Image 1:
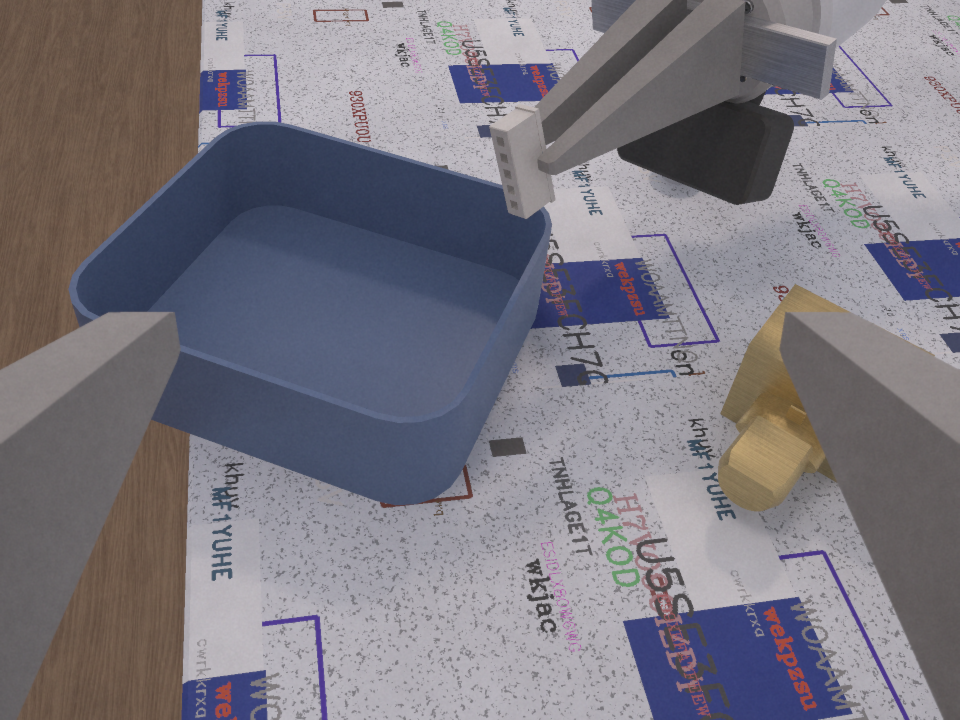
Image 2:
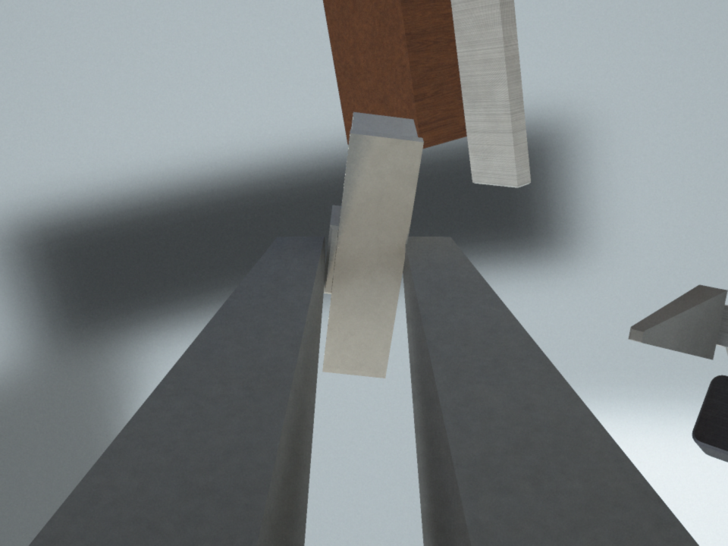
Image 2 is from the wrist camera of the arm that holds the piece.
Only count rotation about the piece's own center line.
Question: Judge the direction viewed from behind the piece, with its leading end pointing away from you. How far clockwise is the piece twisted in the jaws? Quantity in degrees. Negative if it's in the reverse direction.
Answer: 7

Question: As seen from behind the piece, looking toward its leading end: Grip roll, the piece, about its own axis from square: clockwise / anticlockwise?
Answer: Clockwise
